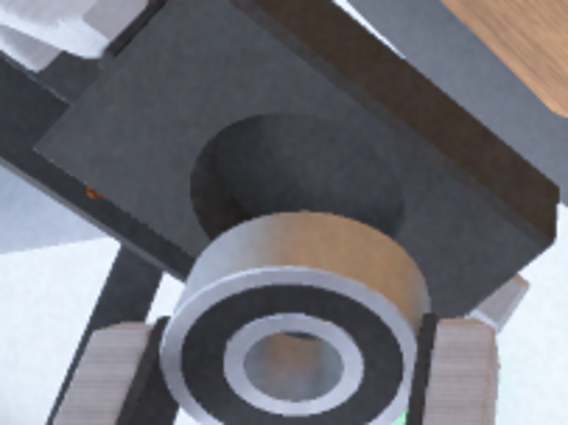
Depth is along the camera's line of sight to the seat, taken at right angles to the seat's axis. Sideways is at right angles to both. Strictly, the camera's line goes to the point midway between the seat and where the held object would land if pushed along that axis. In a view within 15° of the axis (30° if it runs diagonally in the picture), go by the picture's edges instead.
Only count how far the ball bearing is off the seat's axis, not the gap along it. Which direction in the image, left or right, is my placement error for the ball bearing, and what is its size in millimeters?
Right, 6.9 mm

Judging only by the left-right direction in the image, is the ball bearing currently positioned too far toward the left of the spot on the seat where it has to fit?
No

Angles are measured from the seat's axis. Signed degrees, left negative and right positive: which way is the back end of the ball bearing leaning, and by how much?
+5°
